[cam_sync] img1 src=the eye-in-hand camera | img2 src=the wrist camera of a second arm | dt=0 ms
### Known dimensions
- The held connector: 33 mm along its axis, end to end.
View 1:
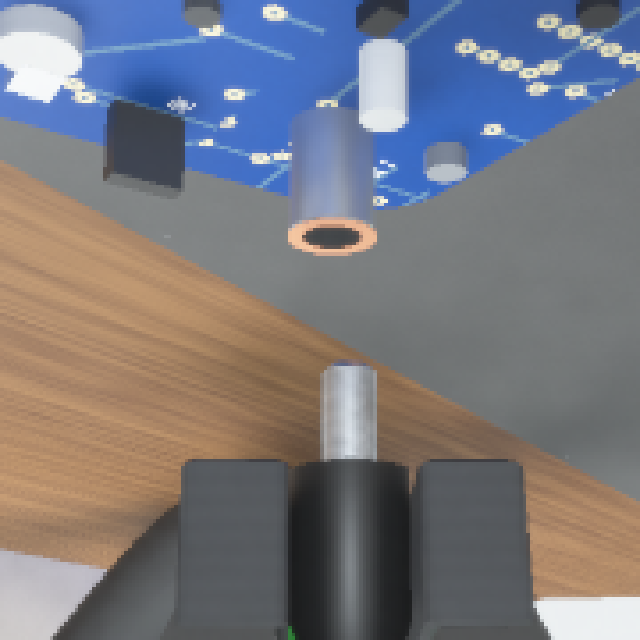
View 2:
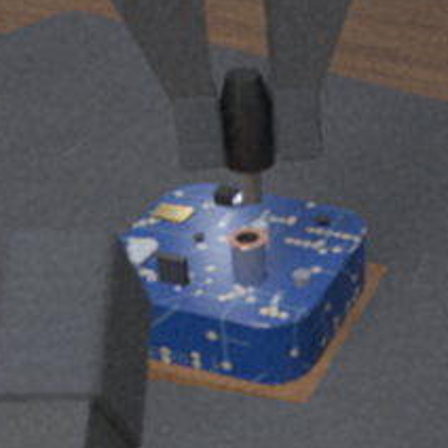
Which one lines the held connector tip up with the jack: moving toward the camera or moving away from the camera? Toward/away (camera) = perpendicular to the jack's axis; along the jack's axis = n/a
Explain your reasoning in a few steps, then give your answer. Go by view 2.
View 2: tip at [253, 201], jack at [247, 238]
View 1: tip at [349, 365], jack at [332, 237]
Let g be the gap along the axis, d the offset away from view 2's camera, and s the offset to the right in view 2
s ≈ 2.1 mm
In view 2 it looks 8.5 mm out along the axis: 0.84 g + 0.54 d = 8.5
In view 1 it looks 12.9 mm out along the axis: 0.92 g - 0.39 d + 0.04 s = 12.9
Solving: g = 12.4 mm, d = -3.6 mm
Answer: Away
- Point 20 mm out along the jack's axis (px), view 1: [332, 429]
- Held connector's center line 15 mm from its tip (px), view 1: [350, 510]
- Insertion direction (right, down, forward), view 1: [-0.01, -0.98, 0.19]
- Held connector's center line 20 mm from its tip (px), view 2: [247, 126]
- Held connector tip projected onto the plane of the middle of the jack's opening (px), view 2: [256, 245]
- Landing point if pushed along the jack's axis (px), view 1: [348, 251]
